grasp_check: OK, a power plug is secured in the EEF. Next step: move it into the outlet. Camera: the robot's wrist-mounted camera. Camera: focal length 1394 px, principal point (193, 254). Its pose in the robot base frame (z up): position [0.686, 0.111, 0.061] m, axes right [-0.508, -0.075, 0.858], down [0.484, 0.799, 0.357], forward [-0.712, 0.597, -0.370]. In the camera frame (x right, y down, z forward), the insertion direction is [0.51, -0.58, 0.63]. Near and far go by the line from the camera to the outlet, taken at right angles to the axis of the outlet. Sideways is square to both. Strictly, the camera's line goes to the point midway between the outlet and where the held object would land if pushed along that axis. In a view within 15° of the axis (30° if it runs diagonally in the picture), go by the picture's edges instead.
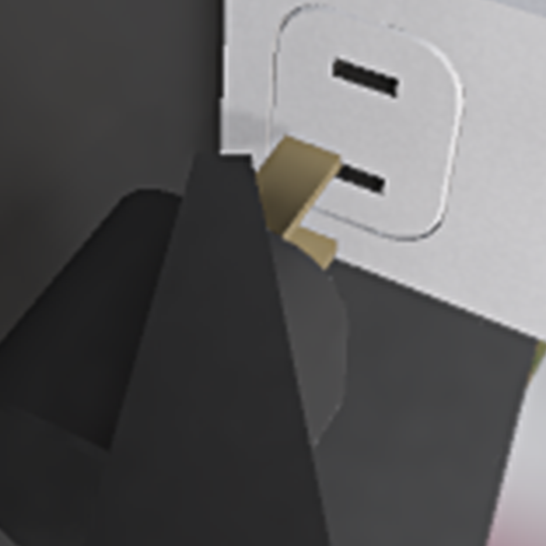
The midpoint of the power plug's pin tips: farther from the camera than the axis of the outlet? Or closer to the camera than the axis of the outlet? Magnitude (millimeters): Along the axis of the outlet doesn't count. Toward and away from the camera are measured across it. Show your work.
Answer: Leading end at (314, 191), outlet at (359, 128)
Gap along the axis ≈ 6.4 mm
Pushed straight in, it lands at (342, 158)
Its miss has a component of 34.0 px farther from the camera
Scale that way ≈ 7.08 px/mm
Offset = 34.0 / 7.08 = 4.8 mm
Answer: farther, 4.8 mm

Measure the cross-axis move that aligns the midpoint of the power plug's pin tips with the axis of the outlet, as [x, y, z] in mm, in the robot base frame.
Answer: [0.6, -4.6, 1.5]

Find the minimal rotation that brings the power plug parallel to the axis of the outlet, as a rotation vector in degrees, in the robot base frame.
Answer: [0, 0, -7]

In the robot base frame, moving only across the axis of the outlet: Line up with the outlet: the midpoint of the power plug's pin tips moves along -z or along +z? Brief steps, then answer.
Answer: Move right ≈ -0.7 mm, along [-0.05, 0.43, 0.90]
Move farther from the camera ≈ -4.8 mm, along [-0.11, 0.89, -0.44]
z: -0.7 × 0.9 + -4.8 × -0.44 = 1.5 mm
Answer: +z

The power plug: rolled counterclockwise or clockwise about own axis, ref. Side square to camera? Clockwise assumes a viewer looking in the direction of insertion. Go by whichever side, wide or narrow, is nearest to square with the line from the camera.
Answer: counterclockwise

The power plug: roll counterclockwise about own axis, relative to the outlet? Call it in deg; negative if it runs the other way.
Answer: 0

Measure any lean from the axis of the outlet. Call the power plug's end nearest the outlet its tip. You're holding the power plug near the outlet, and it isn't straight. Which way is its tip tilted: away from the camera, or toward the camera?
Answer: toward
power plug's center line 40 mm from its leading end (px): (98, 486)
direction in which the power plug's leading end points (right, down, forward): [0.52, -0.67, 0.54]
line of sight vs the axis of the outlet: 42 deg
